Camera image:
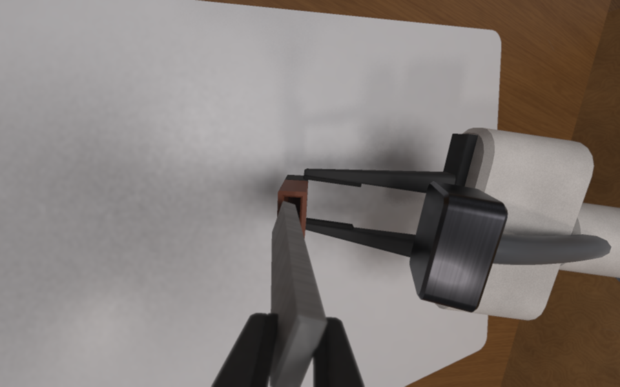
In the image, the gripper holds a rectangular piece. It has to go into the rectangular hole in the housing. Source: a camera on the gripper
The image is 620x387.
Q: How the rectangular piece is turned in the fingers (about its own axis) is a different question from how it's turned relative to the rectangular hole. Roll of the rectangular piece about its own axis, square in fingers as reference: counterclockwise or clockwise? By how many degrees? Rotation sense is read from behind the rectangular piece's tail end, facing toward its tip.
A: Clockwise, 16.9°
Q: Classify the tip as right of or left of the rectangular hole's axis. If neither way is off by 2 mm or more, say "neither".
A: Left
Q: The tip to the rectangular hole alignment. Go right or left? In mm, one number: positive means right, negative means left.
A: 3.5
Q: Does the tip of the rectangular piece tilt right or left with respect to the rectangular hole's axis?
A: Left
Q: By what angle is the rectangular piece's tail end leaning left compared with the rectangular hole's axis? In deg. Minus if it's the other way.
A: -7.6
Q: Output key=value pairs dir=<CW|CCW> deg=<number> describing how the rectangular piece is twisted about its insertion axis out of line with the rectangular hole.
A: dir=CW deg=16.9
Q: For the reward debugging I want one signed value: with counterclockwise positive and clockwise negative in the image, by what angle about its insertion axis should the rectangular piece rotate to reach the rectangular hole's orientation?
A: 16.9°
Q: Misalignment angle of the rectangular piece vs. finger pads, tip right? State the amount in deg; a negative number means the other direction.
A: -7.7
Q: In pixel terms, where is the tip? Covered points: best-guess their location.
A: (283, 218)
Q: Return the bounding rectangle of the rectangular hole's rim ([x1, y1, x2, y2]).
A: [282, 196, 300, 234]
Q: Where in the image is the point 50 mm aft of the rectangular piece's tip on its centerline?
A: (289, 270)
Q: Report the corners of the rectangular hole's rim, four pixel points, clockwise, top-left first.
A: (283, 196), (300, 197), (298, 234), (282, 233)
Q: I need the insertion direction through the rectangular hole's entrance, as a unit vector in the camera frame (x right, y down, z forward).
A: [0.02, -0.21, 0.98]
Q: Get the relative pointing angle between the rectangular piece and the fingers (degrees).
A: 7.7°
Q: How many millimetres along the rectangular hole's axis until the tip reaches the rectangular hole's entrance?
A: 5.4 mm
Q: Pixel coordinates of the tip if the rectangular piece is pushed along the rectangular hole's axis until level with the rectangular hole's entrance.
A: (284, 214)
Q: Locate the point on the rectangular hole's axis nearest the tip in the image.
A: (290, 219)
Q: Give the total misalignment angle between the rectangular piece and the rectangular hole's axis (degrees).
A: 7.7°
